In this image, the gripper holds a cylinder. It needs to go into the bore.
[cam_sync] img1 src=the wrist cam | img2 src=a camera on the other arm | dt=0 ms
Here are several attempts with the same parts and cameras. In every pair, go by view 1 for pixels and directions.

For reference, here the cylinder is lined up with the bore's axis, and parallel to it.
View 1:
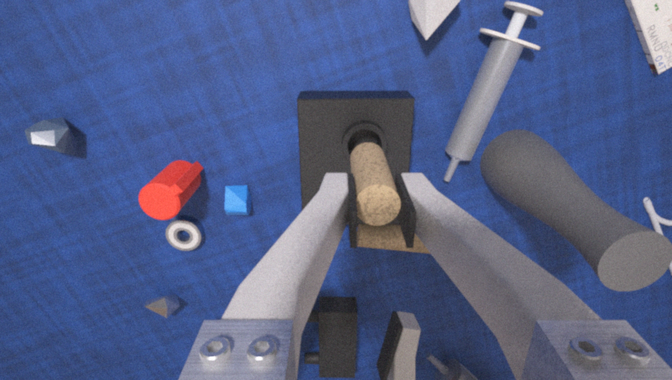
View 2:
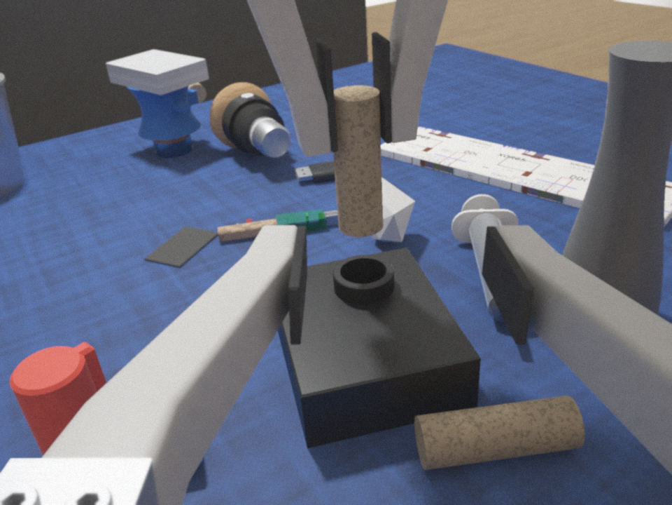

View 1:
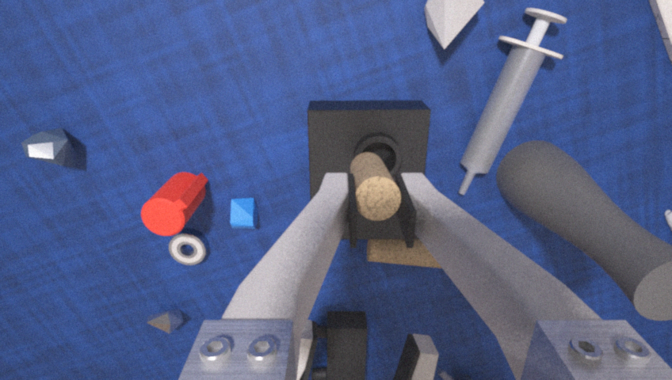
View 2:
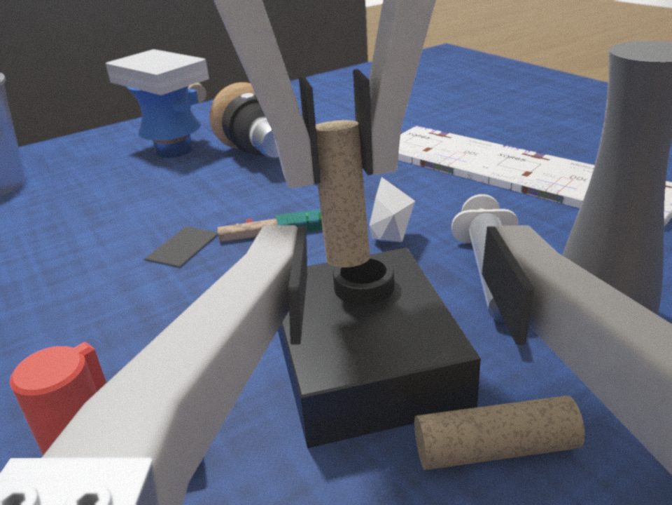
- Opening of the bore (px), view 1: [378, 159]

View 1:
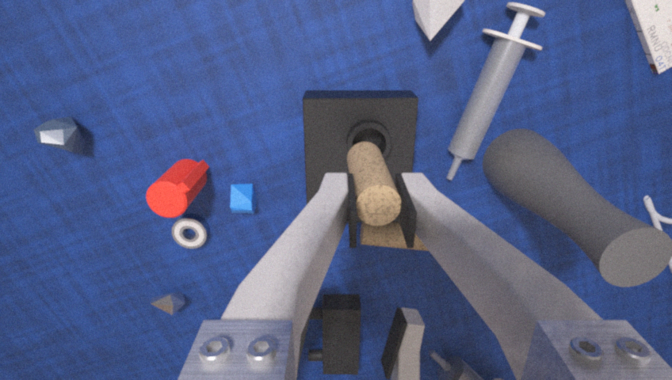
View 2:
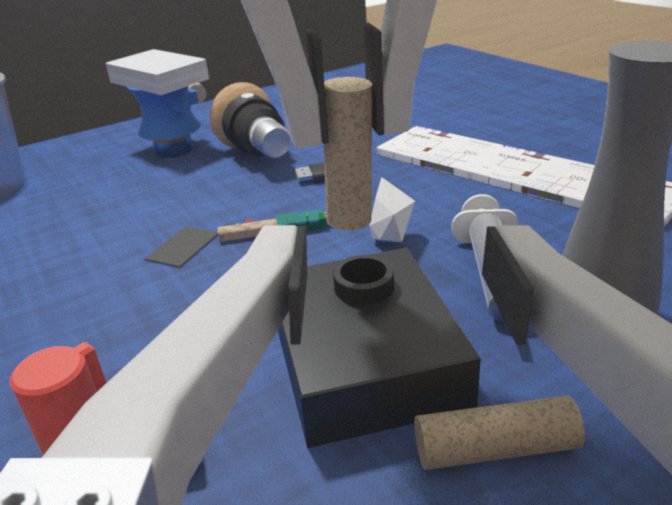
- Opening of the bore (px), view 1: [369, 144]

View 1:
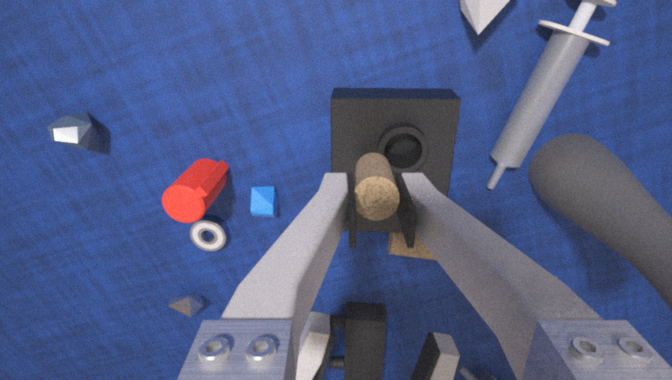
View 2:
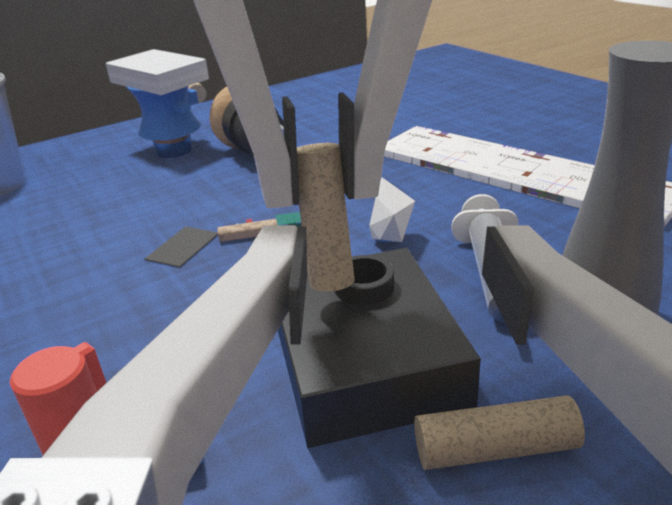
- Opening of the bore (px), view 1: [403, 151]

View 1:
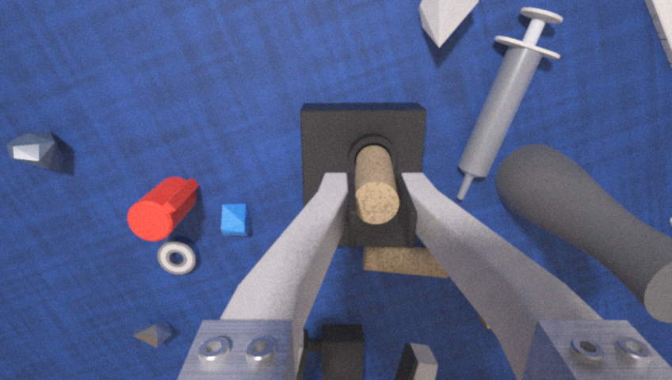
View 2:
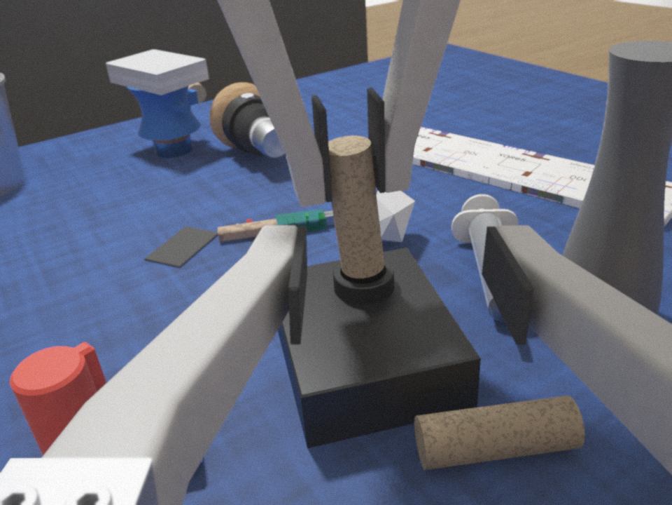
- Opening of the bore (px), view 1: [373, 160]
